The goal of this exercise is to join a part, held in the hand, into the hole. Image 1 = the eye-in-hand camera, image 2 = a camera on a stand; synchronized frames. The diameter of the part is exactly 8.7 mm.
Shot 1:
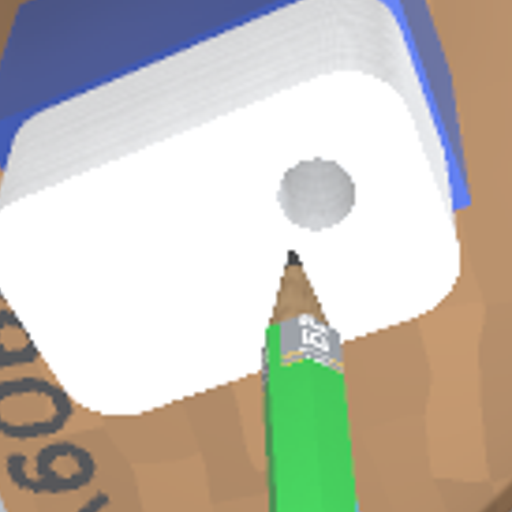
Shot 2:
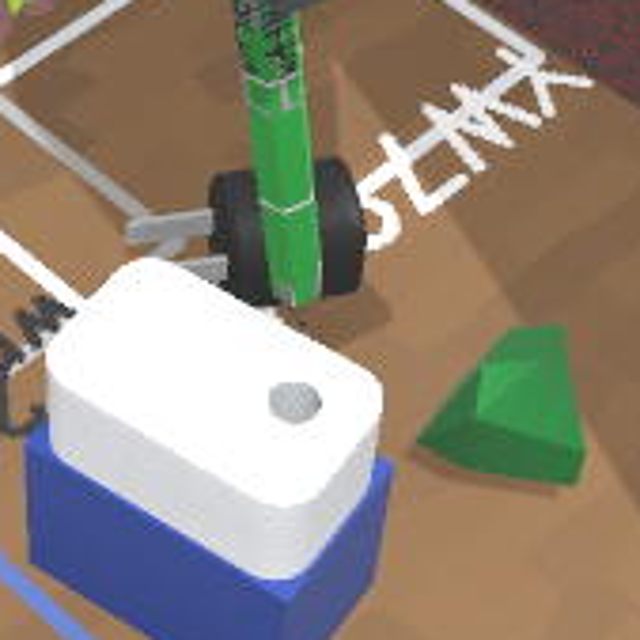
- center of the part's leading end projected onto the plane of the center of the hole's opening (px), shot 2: (295, 385)
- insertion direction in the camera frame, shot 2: [-0.03, 0.63, 0.78]
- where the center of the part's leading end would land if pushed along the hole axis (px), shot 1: (293, 177)
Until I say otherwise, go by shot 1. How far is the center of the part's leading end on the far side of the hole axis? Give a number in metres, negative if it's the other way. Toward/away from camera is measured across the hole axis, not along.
-0.002
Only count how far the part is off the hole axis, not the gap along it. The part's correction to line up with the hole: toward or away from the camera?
Away
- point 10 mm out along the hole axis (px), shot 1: (317, 240)
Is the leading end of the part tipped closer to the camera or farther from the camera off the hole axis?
closer
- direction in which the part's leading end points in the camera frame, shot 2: [0.11, 0.49, 0.86]
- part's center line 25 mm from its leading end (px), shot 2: (293, 246)
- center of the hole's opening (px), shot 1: (316, 195)
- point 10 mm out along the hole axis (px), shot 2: (298, 365)
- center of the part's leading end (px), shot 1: (292, 251)
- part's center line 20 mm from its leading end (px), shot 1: (303, 390)
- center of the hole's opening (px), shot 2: (294, 401)
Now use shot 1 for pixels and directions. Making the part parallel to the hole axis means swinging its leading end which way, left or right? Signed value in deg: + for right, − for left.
3
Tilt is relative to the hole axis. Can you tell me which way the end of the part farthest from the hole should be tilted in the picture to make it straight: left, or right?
Left
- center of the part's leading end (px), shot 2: (302, 325)
